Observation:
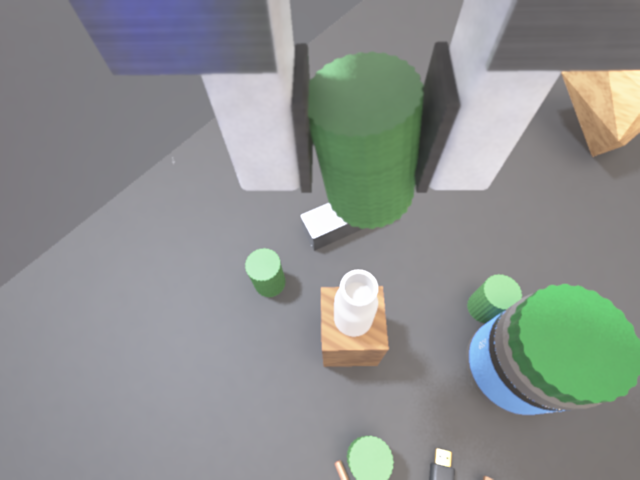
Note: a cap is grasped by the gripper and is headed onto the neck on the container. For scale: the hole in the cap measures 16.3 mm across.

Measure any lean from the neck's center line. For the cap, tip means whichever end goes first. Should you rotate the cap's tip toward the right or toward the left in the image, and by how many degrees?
Toward the left, 8°

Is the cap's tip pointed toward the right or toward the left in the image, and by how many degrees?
Toward the right, 8°

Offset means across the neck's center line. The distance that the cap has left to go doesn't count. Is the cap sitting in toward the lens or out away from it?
in

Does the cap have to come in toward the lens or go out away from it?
out

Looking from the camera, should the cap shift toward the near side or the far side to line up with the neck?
Far side

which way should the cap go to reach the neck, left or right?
right

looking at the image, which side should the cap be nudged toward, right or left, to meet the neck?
right
